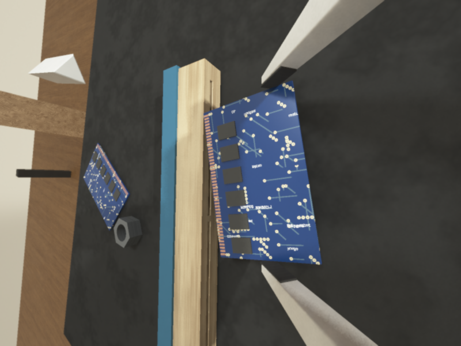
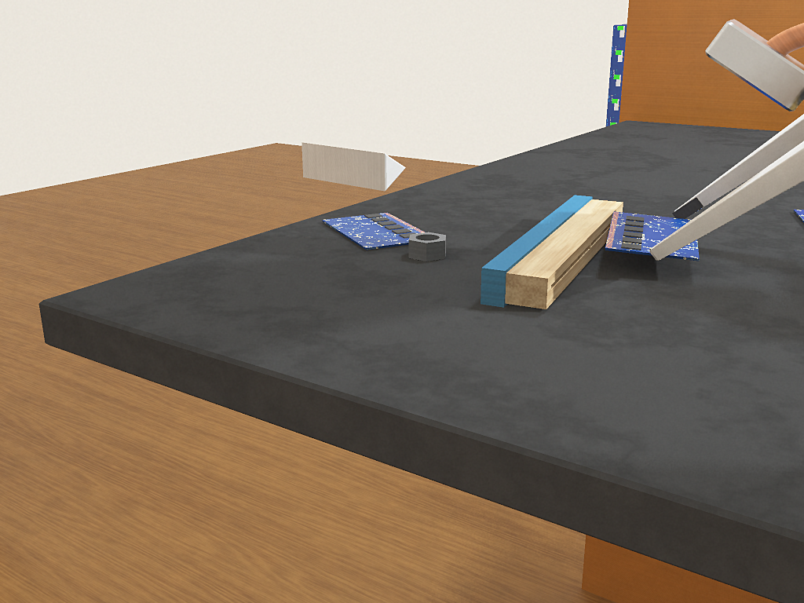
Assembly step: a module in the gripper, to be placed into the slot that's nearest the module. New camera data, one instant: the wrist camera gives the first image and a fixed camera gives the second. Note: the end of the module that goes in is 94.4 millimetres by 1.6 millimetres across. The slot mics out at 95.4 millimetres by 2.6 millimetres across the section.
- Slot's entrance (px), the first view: [210, 147]
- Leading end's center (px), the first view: [212, 183]
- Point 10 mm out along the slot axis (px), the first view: [222, 146]
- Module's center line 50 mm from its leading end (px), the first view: [289, 171]
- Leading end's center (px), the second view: [609, 229]
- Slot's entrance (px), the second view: [606, 229]
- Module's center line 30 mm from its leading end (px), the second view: [653, 234]
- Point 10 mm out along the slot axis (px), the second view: [619, 230]
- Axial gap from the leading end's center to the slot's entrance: 7.2 mm
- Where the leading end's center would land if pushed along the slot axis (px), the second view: [599, 228]
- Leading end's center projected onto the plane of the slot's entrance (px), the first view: [203, 182]

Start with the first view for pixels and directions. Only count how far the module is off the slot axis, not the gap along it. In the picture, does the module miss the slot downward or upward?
It misses downward in the picture.

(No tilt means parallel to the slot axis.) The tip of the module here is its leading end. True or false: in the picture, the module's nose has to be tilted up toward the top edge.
True

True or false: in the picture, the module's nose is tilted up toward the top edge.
False

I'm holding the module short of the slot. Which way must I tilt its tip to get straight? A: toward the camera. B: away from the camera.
B

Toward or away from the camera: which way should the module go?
Away from the camera

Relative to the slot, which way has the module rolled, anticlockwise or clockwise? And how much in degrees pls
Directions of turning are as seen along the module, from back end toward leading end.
Anticlockwise, 1°

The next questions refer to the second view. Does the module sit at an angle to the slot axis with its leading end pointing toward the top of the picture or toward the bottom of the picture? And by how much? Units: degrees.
0°

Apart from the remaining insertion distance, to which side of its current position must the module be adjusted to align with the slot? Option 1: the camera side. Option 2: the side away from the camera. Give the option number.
2
